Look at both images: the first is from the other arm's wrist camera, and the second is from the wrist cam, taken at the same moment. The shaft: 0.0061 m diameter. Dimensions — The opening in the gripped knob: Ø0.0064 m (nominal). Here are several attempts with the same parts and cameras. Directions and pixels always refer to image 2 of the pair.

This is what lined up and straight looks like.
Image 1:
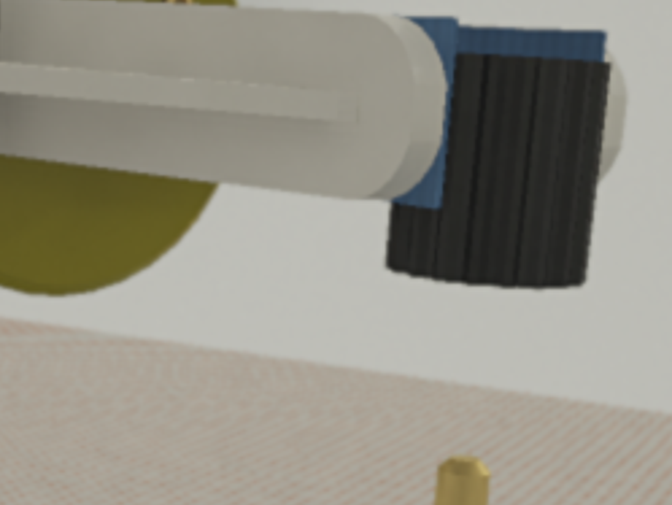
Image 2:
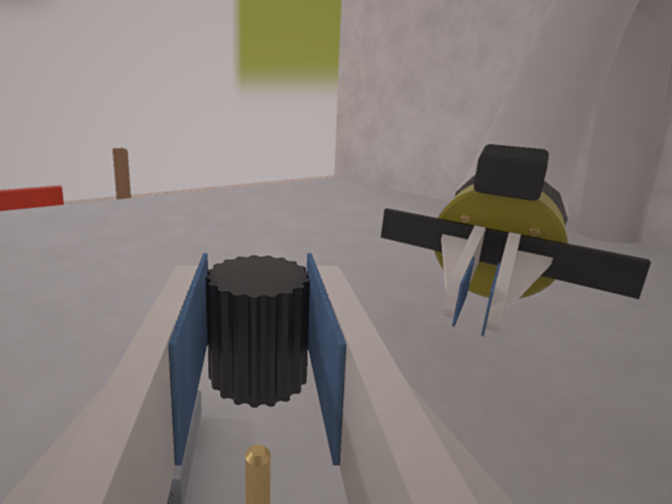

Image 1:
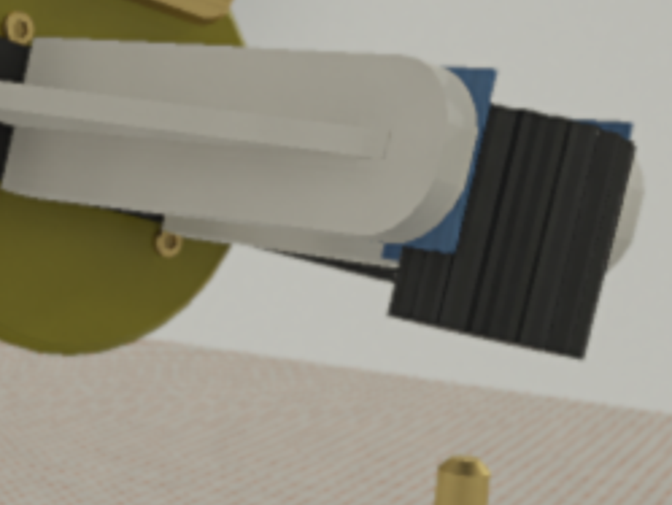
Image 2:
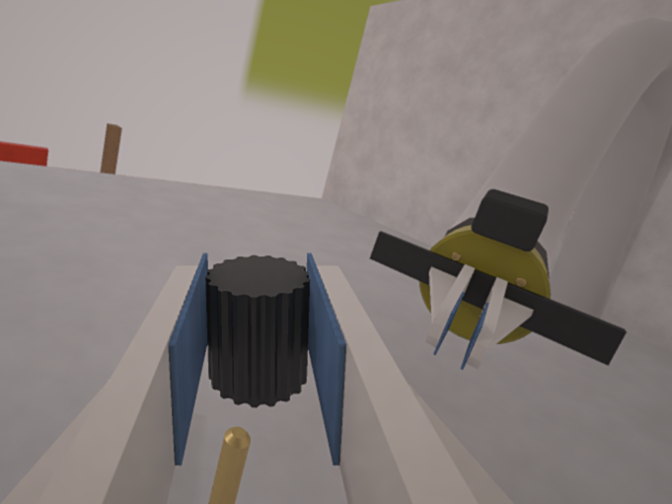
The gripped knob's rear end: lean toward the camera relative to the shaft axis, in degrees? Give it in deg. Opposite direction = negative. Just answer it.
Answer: 3

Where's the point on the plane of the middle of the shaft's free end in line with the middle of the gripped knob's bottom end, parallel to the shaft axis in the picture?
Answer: (244, 426)

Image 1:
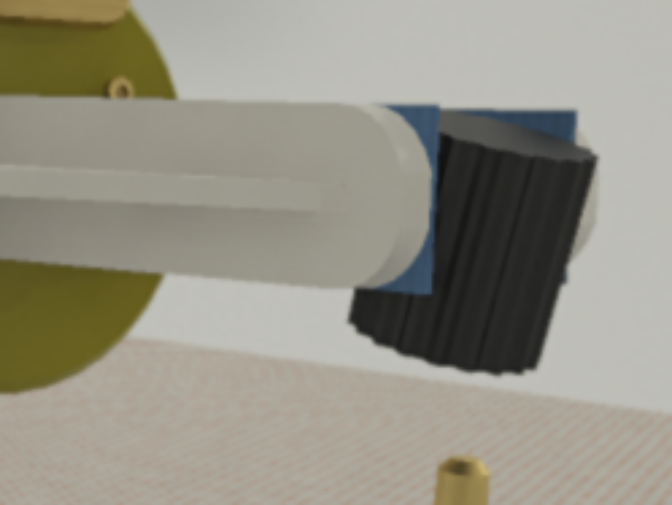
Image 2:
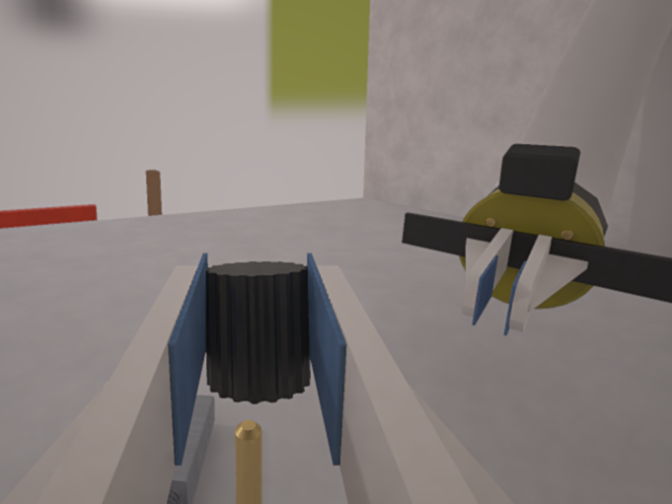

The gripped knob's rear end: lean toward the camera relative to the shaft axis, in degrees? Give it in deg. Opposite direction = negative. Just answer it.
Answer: -11

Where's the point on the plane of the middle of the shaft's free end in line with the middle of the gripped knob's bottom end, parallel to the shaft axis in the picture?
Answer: (259, 434)
